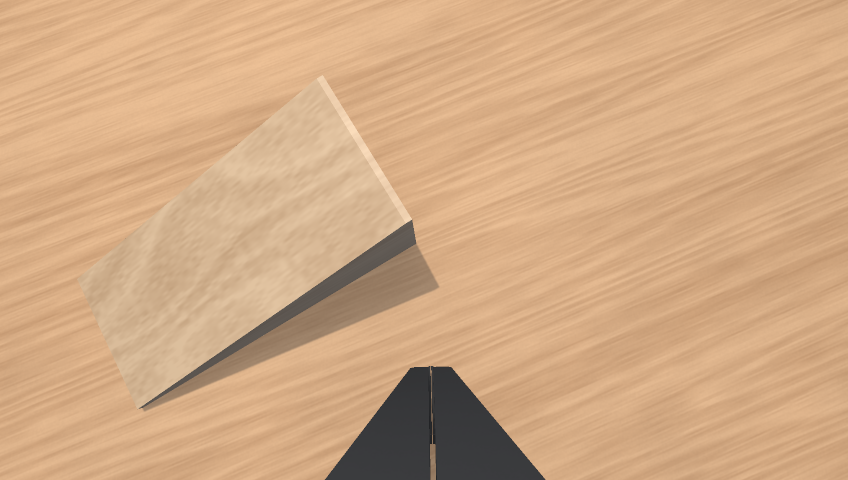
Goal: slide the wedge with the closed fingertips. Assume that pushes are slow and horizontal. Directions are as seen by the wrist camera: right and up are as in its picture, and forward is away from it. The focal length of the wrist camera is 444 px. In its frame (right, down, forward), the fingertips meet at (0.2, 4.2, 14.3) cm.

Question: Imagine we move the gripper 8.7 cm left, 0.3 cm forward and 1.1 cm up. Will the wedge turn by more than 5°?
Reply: Yes.

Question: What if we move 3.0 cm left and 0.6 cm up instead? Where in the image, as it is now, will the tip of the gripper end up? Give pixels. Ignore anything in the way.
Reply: (337, 353)

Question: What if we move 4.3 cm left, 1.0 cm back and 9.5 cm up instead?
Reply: (287, 63)

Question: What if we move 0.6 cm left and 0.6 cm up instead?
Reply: (413, 351)
